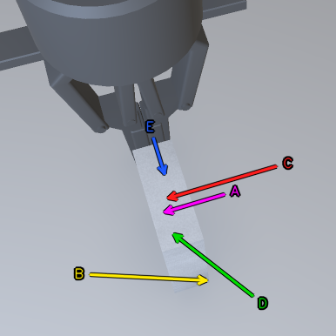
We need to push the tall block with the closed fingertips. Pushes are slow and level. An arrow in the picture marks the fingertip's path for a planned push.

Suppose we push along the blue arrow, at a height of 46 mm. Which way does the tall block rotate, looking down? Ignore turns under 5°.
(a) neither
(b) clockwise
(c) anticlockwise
a
